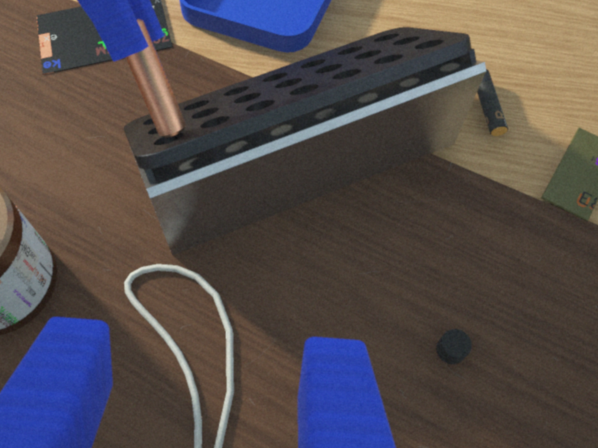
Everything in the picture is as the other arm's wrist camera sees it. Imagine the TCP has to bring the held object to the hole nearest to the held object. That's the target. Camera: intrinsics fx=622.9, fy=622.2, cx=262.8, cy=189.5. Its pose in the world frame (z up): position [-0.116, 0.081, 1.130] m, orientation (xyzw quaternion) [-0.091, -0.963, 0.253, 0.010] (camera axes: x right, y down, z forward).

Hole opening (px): [168, 138]
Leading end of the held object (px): [173, 132]
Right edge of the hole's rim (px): [183, 133]
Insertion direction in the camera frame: [0.27, 0.89, 0.37]
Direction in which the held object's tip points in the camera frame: [0.33, 0.87, 0.36]
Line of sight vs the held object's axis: 77°
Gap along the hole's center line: 1.7 mm
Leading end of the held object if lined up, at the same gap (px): [167, 135]
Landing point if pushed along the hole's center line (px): [175, 136]
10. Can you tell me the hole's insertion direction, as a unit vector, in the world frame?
[-0.14, 0.63, -0.77]
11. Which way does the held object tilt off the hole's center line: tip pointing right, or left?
Right
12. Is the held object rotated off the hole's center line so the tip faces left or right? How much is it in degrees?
Right, 3°
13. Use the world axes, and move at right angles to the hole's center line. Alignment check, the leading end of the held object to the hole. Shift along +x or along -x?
+x
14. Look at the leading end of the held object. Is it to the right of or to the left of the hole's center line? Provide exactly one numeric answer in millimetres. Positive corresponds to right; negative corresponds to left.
3.3
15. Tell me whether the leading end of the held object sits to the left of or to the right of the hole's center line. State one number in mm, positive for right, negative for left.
3.3
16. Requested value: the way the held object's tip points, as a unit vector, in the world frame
[-0.20, 0.63, -0.75]
